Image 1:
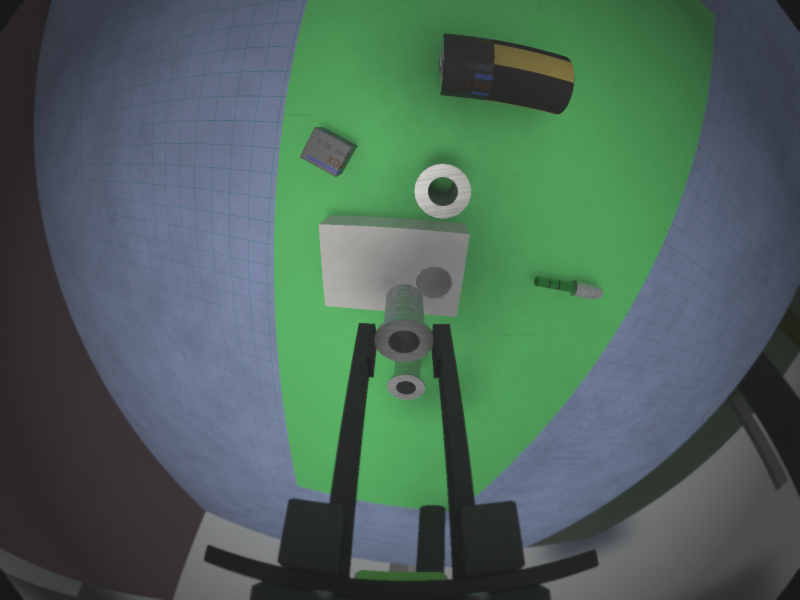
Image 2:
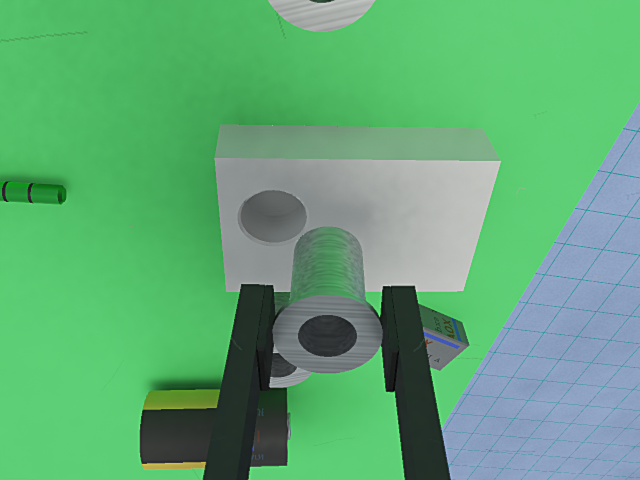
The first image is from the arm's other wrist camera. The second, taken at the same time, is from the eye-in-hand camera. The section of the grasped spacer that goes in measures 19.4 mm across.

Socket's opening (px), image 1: x=433, y=283
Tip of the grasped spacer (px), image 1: x=404, y=299
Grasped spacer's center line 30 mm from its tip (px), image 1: x=404, y=339
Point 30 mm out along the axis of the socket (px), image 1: x=434, y=312
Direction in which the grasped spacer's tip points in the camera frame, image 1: [0.02, -0.58, 0.81]
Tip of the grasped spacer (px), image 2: x=328, y=254
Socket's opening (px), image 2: x=273, y=219
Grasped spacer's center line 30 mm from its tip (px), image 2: x=327, y=330
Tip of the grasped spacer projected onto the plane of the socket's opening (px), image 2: x=324, y=215
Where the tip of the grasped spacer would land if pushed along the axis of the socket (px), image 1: x=406, y=283

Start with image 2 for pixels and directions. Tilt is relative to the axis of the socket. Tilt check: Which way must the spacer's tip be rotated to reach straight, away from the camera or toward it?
The tip must be rotated 4° toward the camera.

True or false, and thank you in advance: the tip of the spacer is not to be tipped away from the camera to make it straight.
True

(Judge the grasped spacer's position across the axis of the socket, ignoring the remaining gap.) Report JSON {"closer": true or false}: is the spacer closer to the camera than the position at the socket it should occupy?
{"closer": true}

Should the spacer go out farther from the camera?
Yes

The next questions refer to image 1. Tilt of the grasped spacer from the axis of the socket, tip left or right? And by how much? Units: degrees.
Left, 4 deg

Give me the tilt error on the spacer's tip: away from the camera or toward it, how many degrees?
Toward the camera, 4°

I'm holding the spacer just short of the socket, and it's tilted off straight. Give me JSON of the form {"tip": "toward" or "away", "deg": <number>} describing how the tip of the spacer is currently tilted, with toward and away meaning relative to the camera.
{"tip": "toward", "deg": 4}
